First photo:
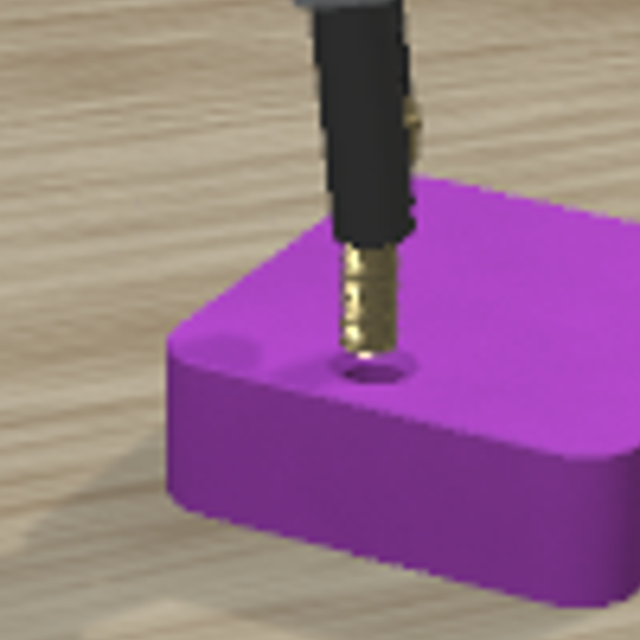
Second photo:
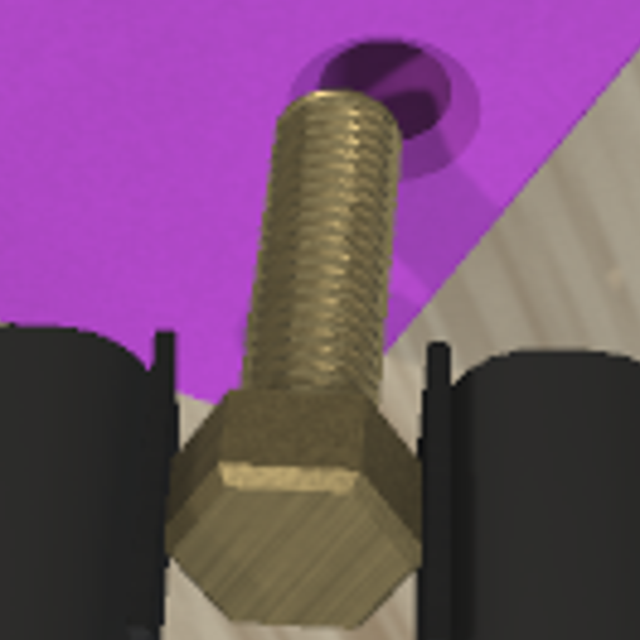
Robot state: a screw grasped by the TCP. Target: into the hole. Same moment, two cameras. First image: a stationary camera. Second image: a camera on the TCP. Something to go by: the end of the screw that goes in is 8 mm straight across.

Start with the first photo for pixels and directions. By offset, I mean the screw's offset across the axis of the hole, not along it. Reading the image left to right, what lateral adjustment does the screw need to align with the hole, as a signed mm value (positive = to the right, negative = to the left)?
+0.8 mm
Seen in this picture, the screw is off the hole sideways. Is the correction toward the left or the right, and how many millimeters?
Toward the right, 0.8 mm
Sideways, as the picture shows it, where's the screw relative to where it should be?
Too far left
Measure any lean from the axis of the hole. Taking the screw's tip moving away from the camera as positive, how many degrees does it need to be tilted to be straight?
3°
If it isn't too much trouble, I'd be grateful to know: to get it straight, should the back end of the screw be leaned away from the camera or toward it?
Toward
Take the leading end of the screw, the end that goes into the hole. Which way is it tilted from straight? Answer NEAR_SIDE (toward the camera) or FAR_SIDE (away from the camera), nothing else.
NEAR_SIDE
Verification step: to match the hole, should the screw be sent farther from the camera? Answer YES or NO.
NO
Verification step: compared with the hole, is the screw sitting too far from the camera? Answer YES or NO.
YES
